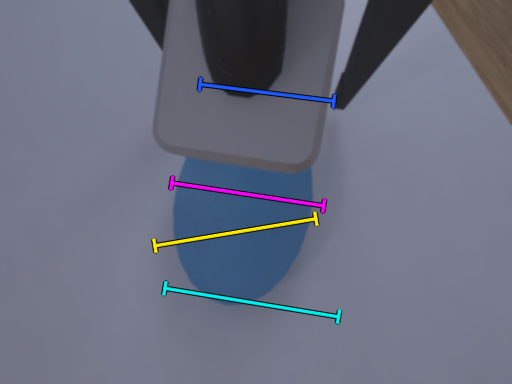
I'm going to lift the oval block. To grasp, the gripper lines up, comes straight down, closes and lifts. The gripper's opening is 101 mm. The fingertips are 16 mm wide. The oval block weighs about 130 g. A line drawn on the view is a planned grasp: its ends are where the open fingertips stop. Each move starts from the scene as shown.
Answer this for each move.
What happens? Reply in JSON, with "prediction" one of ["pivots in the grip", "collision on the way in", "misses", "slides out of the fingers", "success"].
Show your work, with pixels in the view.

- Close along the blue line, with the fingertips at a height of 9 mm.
Open fingertips: (200, 84) and (333, 101)
Way in: clear.
Between the pads: nothing. They close 7 mm to the side of it.
Answer: {"prediction": "misses"}

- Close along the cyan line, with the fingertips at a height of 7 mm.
Open fingertips: (164, 288) and (338, 316)
Way in: clear.
The fingers overlap it by 10 mm from their tips.
They meet a corner or a slope.
That's too steep for friction to hold.
Answer: {"prediction": "slides out of the fingers"}
